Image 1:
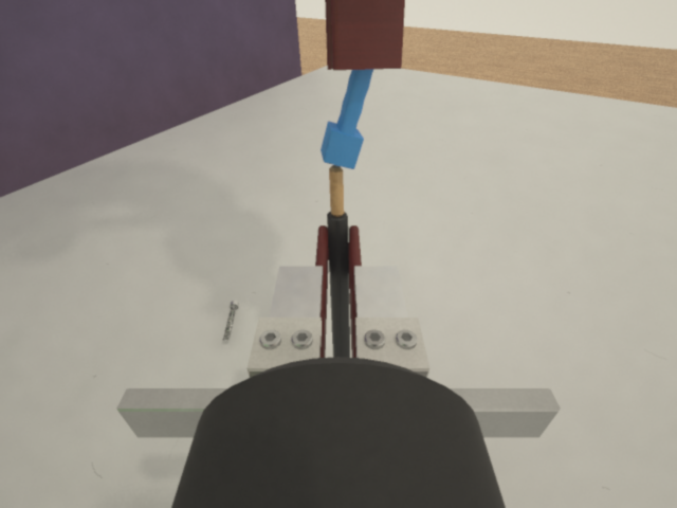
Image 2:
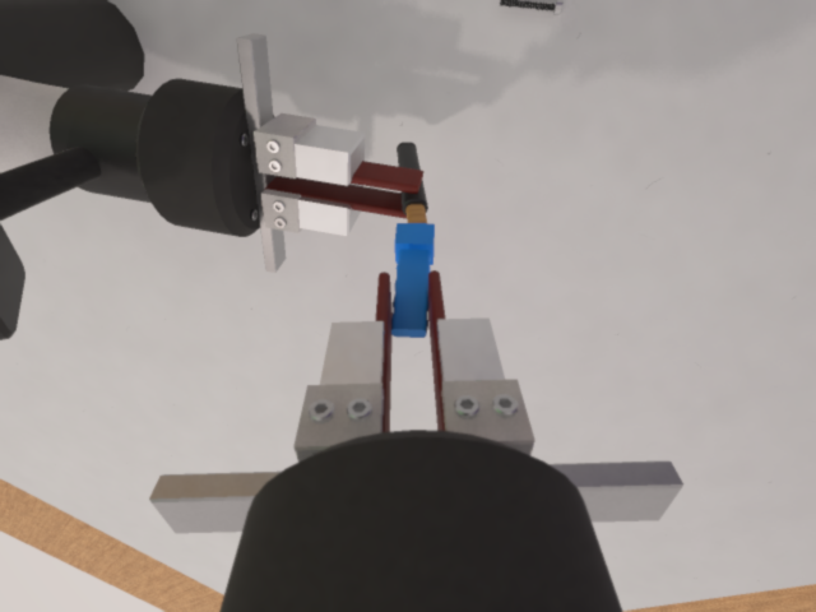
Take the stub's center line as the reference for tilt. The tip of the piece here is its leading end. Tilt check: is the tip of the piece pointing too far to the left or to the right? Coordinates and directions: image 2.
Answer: right

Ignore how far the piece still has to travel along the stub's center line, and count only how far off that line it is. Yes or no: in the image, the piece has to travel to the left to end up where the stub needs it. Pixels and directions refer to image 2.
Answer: No

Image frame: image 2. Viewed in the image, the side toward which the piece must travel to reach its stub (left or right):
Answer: Right

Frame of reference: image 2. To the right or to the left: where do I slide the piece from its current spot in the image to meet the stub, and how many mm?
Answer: To the right, 1.2 mm

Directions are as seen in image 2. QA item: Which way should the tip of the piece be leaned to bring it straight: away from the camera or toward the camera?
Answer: The tip should be leaned 16° away from the camera.

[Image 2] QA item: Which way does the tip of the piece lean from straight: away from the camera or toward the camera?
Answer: The tip leans 16° toward the camera.
